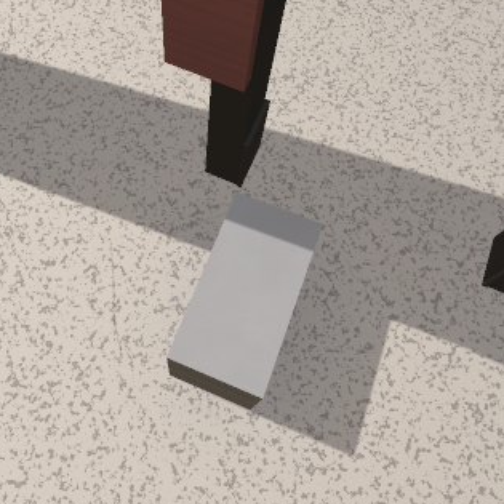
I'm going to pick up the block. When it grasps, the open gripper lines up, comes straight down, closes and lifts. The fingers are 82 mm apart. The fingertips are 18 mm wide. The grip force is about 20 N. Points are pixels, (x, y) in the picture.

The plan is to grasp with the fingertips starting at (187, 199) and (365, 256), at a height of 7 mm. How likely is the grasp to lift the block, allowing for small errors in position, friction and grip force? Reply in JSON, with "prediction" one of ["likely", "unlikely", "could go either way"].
{"prediction": "could go either way"}
